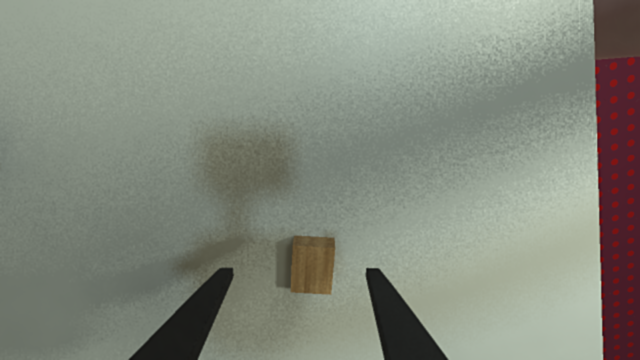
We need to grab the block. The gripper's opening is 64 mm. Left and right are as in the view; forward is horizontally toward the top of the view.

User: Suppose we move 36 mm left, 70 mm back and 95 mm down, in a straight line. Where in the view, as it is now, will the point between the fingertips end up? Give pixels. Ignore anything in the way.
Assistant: [264, 283]

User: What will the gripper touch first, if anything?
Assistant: The block

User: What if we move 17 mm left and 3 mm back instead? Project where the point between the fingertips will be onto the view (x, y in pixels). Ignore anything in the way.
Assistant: [264, 277]

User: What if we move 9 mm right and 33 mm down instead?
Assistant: [318, 241]
